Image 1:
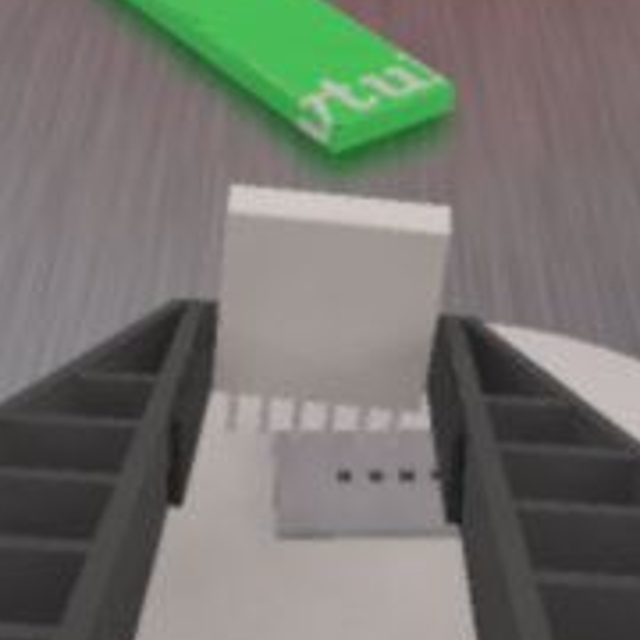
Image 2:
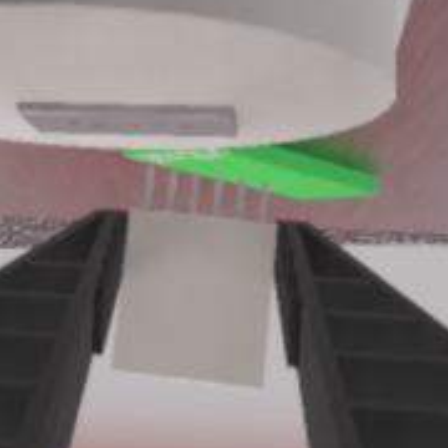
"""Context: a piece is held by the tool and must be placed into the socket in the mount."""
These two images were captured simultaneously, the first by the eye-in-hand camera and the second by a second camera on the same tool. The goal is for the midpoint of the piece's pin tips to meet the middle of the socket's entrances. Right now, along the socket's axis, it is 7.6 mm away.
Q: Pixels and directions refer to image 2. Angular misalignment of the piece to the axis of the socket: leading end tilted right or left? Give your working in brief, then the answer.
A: Leading end at (208, 174)
30 mm back along its center line: (186, 377)
If it were straight, that would be at (201, 378)
The difference has a component of 14.8 px left
At about 6.87 px/mm, that's 14.8 / 6.87 = 2.2 mm
Its back end leans asin(2.2 / 30) = 4° that way, so its leading end points right
=> right

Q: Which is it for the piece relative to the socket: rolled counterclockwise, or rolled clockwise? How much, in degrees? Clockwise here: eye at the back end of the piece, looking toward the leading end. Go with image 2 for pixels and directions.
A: 5° clockwise

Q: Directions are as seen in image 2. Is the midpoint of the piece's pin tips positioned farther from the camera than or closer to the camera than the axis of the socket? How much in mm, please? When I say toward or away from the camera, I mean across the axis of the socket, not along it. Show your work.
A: Image 2: leading end at (208, 174), socket at (129, 126)
Image 1: leading end at (311, 437), socket at (423, 474)
Let g be the gap along the axis, d the offset away from image 2's camera, and s the offset to the right in image 2
s ≈ 12.5 mm
In image 2 it looks 6.7 mm out along the axis: 0.98 g + 0.2 d - 0.01 s = 6.7
In image 1 it looks 2.7 mm out along the axis: 0.73 g + 0.68 d - 0.03 s = 2.7
Solving: g = 7.7 mm, d = -3.8 mm
=> 3.8 mm closer

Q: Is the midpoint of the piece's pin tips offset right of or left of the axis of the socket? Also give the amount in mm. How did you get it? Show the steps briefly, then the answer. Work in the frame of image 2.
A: Leading end at (208, 174), socket at (129, 126)
Gap along the axis ≈ 7.6 mm
Pushed straight in, it lands at (210, 125)
Its miss has a component of 80.0 px right
Scale that way ≈ 6.42 px/mm
Offset = 80.0 / 6.42 = 12.5 mm
=> 12.5 mm right
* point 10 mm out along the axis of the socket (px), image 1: (428, 405)
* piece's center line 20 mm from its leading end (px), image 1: (329, 292)
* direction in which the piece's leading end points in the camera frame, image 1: [-0.07, 0.86, 0.51]
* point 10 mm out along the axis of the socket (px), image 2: (126, 189)
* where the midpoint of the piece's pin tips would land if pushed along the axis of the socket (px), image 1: (309, 489)

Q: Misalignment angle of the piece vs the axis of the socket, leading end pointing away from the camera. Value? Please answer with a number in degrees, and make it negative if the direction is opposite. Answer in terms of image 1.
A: +1
